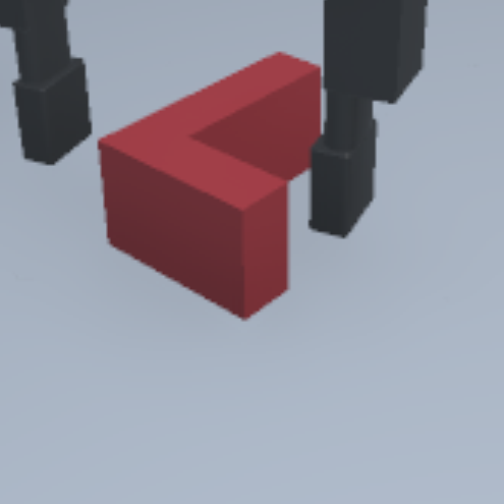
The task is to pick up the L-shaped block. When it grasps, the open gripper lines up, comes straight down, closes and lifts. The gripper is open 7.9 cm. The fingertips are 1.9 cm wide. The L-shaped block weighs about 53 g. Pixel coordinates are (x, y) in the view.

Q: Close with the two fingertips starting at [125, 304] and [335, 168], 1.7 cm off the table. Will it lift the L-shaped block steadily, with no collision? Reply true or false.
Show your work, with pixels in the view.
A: Way in: clear.
The fingers overlap it by 1.6 cm from their tips.
Width at the pads: 1.6 cm
Once gripped, the pads press on it head-on.
Weight: about 53 g
Center of mass: [217, 174], 3.1 cm horizontally from the middle of where it's gripped
The pads can hold that.
Answer: true
